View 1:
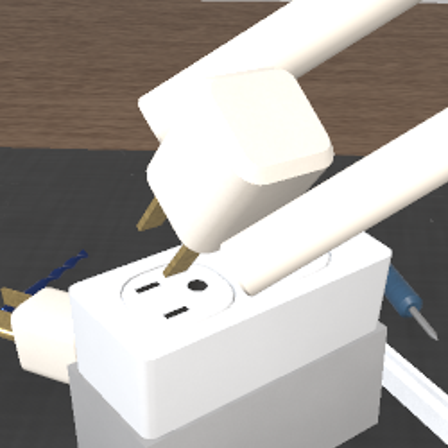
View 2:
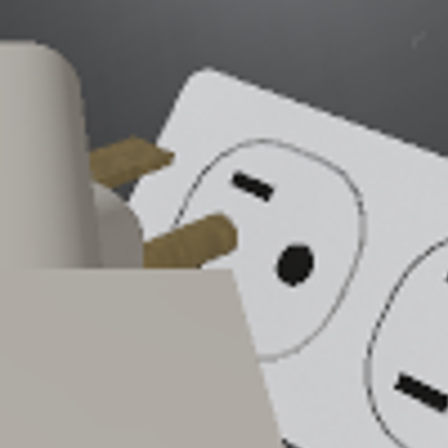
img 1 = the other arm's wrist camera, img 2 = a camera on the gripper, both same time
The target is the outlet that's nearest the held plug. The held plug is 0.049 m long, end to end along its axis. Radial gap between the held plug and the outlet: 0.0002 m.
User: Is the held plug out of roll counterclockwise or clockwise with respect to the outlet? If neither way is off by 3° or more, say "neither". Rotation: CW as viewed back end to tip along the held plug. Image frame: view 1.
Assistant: neither
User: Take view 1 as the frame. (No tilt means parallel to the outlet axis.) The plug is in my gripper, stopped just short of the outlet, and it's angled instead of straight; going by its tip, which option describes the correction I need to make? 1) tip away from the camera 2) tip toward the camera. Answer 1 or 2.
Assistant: 2
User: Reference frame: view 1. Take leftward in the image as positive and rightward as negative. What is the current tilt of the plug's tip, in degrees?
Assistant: 22°
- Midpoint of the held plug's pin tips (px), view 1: x=178, y=243
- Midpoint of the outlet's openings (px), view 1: x=178, y=293
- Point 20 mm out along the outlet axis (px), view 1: x=177, y=223
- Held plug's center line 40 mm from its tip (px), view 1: x=252, y=143
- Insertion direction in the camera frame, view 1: [-0.07, 0.71, 0.70]
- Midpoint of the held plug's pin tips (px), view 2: x=186, y=214
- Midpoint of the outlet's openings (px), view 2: x=259, y=247
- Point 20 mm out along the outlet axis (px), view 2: x=155, y=199
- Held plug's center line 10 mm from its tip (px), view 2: x=123, y=239
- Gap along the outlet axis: 14.4 mm
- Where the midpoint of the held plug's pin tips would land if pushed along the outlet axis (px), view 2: x=258, y=248
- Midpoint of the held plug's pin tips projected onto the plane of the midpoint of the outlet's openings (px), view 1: x=179, y=293
